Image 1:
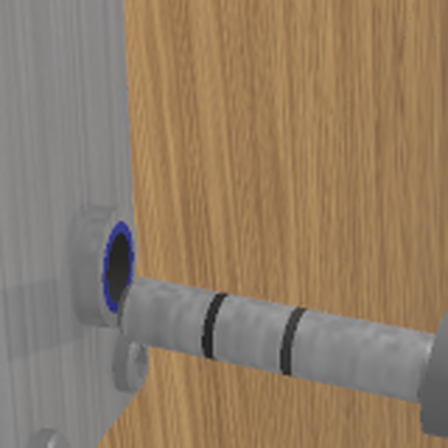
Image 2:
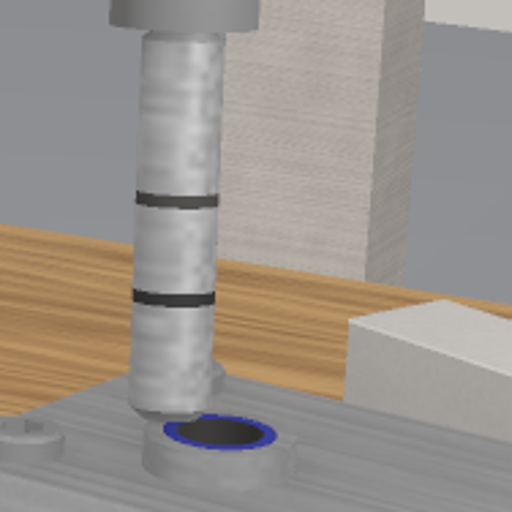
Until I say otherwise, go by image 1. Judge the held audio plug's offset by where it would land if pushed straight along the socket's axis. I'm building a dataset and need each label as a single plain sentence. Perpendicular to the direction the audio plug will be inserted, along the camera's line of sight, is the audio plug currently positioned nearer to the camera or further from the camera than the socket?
It is positioned further from the camera.

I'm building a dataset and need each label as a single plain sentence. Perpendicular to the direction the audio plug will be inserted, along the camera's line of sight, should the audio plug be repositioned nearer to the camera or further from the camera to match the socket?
It should be repositioned nearer to the camera.

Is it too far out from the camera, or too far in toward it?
Too far out from the camera, 2 mm.

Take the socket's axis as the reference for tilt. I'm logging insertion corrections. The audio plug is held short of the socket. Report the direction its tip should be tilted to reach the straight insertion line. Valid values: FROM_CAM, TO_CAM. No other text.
TO_CAM

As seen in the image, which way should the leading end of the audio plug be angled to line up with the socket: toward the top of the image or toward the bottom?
bottom

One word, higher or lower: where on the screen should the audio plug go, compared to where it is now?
higher

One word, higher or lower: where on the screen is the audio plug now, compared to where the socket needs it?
lower
